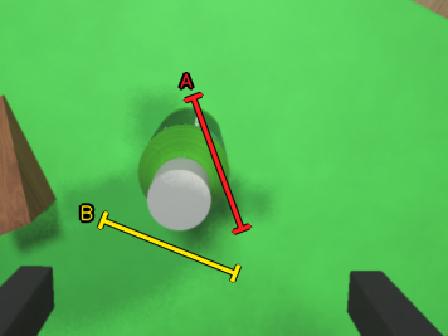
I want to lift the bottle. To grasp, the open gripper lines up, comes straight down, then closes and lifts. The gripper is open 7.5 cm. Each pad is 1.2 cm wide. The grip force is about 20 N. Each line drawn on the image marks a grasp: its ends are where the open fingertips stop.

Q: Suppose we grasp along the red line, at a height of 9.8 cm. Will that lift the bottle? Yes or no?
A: No
